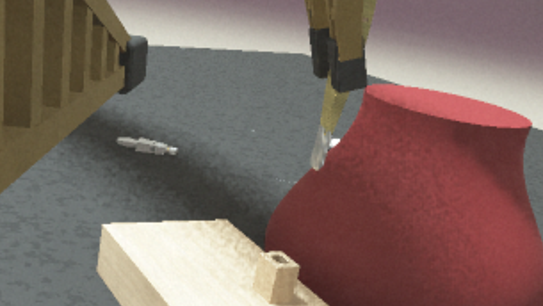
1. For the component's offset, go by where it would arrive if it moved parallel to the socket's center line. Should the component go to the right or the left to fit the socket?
It should go to the left.

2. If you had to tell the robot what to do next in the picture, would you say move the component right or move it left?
I'd say move it left.

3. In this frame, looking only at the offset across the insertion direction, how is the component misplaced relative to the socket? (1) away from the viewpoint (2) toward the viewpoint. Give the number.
1

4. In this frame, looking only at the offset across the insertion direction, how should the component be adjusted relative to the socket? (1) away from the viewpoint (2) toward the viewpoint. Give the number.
2

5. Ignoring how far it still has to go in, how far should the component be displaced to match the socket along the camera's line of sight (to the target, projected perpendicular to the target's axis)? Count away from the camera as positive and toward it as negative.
-3.1 mm

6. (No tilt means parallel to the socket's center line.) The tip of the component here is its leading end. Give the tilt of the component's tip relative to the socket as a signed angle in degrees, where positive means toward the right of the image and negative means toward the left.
-2.5°

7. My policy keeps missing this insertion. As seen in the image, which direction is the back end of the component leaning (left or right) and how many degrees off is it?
Right, 2.5 degrees
